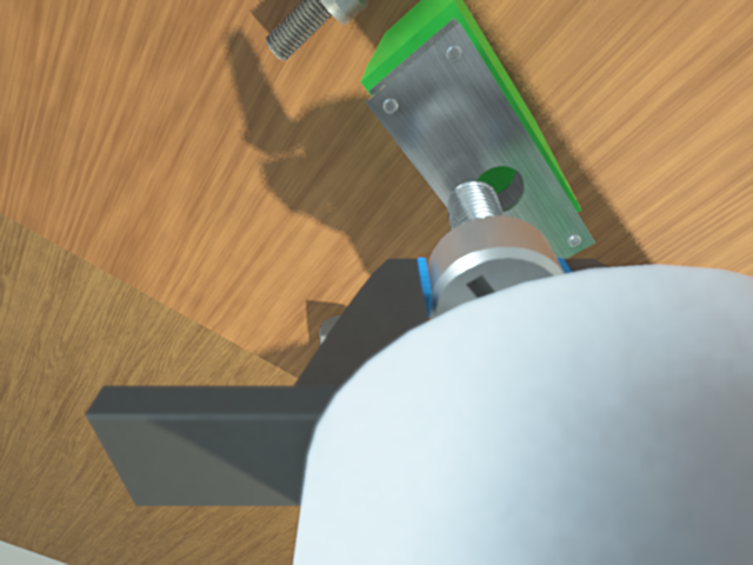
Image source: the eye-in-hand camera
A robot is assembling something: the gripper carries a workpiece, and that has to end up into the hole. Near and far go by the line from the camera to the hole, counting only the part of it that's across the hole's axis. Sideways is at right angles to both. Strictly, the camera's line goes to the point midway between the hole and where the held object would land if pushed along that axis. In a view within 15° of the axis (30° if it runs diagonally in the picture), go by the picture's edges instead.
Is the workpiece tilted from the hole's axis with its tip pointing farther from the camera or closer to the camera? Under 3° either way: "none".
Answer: none
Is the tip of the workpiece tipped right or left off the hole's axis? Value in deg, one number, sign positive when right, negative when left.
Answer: 0
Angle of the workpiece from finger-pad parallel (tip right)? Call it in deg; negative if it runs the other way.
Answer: 4
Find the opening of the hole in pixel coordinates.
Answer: (498, 190)
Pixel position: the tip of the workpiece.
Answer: (472, 203)
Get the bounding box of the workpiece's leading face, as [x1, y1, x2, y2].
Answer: [448, 182, 495, 224]
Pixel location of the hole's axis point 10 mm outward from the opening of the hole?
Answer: (504, 203)
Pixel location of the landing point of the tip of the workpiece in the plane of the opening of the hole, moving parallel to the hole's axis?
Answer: (468, 190)
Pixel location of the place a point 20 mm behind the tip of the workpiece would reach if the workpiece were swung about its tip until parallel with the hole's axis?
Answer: (480, 234)
